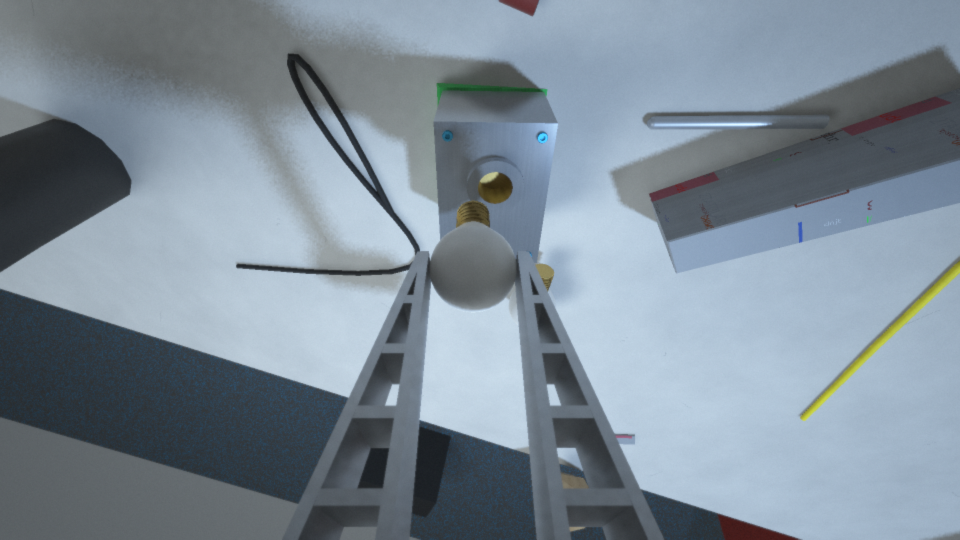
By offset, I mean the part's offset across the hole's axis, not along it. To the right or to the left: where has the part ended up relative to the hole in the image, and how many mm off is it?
To the left, 10 mm
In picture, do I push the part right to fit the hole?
Yes
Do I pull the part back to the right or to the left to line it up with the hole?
right
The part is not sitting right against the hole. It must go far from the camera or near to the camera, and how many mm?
Near to the camera, by 5 mm.
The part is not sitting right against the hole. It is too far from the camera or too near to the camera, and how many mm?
Too far from the camera, by 5 mm.
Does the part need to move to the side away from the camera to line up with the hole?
No
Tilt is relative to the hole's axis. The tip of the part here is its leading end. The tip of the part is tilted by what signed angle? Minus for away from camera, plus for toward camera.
+7°
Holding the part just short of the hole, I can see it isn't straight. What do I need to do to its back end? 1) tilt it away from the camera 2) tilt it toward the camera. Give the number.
2
